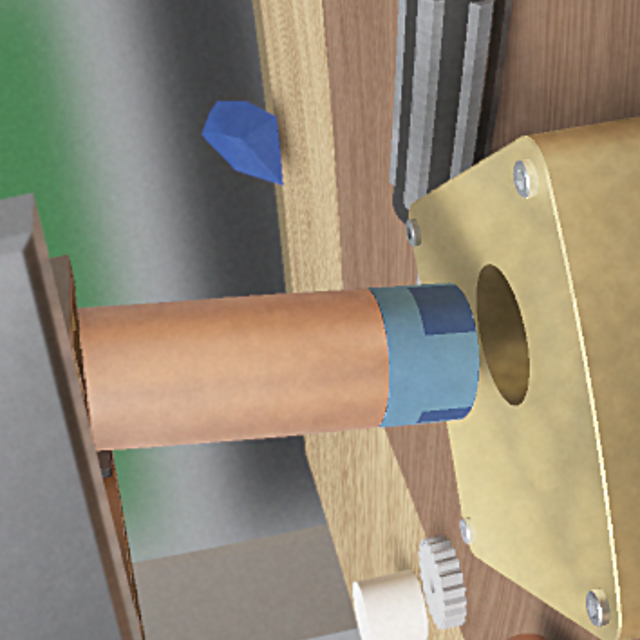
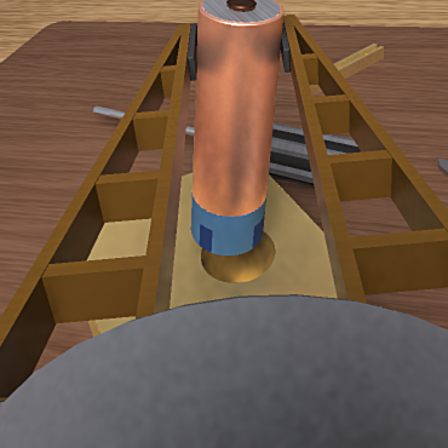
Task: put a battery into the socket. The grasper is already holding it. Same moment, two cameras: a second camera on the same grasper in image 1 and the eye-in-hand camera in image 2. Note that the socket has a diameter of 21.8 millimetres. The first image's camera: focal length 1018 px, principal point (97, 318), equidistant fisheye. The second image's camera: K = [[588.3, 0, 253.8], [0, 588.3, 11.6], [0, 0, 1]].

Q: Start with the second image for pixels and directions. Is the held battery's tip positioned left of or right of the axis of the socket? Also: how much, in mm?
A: left, 2 mm
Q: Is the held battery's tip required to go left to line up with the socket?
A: no
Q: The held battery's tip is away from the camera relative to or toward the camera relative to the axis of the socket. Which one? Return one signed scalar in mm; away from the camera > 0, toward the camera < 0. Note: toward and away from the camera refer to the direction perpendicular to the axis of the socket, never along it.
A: +3
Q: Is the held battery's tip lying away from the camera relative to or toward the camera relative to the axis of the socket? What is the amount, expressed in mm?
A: away, 3 mm
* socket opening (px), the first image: (501, 335)
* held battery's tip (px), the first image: (456, 351)
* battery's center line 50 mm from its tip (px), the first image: (129, 376)
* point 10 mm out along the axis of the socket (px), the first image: (440, 348)
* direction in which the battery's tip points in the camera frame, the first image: [1.00, -0.07, 0.00]
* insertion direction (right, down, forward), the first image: [0.98, -0.20, -0.06]
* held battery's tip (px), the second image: (227, 228)
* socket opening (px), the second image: (238, 252)
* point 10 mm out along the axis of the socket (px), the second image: (235, 225)
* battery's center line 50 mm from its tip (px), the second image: (236, 78)
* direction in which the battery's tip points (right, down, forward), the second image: [-0.07, 0.92, 0.39]
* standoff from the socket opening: 7 mm
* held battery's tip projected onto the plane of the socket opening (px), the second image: (229, 246)
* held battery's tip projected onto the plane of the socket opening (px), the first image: (495, 342)
